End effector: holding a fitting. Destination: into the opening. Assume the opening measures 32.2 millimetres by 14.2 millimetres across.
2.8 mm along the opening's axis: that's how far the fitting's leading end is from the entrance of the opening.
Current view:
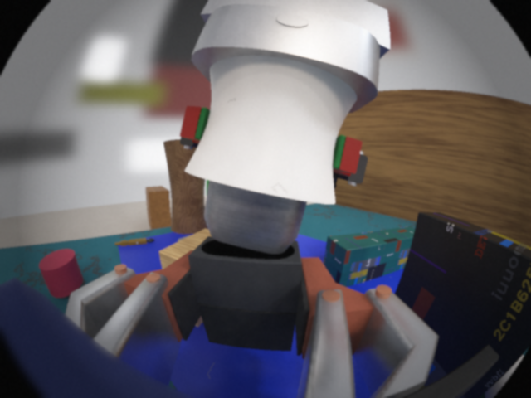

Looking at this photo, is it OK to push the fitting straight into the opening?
Not yet. Swing the fitting's rear end 12° left and 3° away from the camera, pivoting on its tip. Then push it straight in.
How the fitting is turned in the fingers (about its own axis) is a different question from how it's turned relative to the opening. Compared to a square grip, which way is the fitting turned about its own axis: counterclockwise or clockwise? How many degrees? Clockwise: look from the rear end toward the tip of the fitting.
0°
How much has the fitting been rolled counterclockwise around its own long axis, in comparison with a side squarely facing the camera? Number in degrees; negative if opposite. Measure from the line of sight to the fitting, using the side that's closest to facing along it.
-5
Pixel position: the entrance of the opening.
(246, 248)
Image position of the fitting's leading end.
(247, 240)
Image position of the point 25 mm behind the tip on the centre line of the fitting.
(263, 165)
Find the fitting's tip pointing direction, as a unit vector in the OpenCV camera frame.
[-0.22, 0.96, 0.20]
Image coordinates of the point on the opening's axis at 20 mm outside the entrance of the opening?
(245, 188)
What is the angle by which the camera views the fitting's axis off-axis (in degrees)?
65°
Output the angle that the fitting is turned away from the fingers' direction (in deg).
90°
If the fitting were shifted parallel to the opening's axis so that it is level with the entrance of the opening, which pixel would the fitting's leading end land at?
(247, 248)
